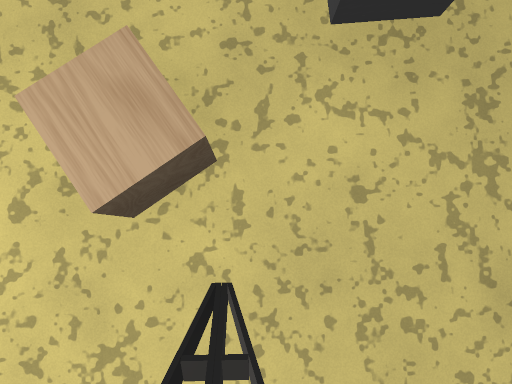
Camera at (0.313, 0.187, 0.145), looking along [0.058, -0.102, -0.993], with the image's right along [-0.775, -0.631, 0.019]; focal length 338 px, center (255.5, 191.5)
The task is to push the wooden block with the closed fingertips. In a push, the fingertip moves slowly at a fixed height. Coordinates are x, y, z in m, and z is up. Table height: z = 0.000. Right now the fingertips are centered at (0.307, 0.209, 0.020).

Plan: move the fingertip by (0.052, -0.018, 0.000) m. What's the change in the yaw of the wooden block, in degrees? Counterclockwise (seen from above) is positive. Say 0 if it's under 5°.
0

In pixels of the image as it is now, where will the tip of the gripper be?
(146, 162)

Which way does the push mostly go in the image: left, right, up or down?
up

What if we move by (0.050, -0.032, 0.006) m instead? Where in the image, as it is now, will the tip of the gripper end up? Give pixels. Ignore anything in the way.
(170, 132)
